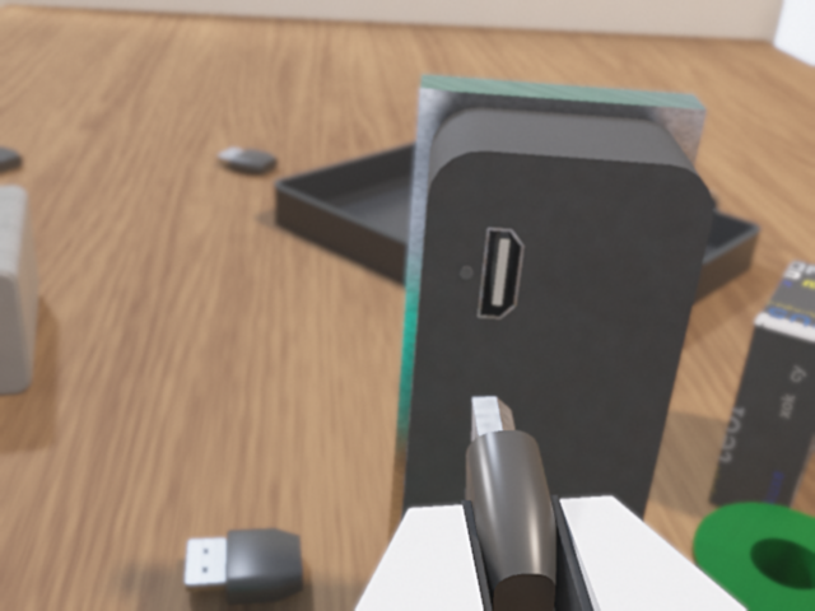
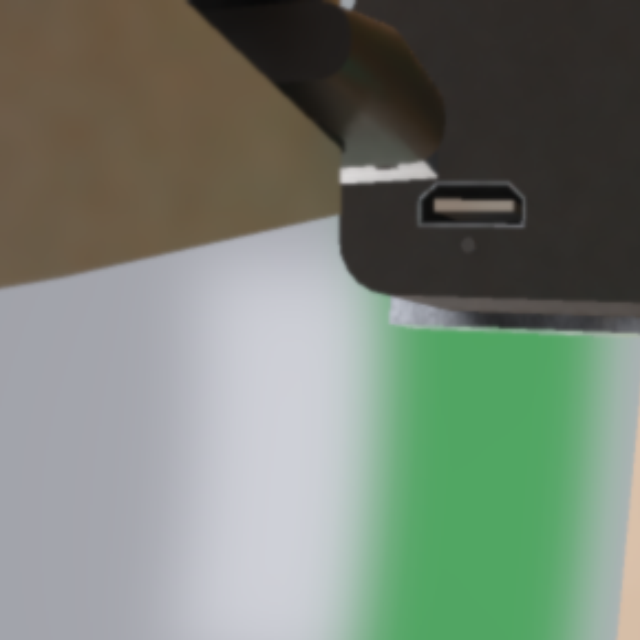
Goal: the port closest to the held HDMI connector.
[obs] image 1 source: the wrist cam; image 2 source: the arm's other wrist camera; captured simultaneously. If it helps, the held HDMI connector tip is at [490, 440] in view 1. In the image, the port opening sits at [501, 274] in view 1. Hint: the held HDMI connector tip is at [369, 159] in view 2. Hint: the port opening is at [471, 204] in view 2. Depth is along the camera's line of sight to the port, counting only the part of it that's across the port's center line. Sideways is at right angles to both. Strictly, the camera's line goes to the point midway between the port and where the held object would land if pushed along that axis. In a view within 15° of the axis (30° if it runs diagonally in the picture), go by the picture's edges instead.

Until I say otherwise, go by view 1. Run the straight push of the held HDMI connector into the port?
Not yet. Swing the held HDMI connector's tail end 4.0 degrees to the left and 7.8 degrees toward the viewer, pivoting on its tip. Turn it 5.1 degrees clockwise, as seen from its tail end. Shift the held HDMI connector 3.4 mm to the right and 3.5 mm toward the viewer. Then guide it straight in.
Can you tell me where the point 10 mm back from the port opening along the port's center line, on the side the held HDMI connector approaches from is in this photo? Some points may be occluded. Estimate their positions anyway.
[504, 304]
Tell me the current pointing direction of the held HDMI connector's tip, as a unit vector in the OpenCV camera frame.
[-0.05, -0.57, 0.82]
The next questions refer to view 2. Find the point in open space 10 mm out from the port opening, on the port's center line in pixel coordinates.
[442, 189]
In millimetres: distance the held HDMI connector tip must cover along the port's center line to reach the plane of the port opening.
38.3 mm
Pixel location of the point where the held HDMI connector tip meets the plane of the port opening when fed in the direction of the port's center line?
[498, 225]
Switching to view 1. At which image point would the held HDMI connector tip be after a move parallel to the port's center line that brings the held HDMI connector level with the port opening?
[480, 296]
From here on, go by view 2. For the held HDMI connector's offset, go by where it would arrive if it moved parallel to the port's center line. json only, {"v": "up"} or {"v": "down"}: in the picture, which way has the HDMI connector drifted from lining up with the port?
{"v": "down"}
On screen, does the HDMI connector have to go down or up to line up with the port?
Up
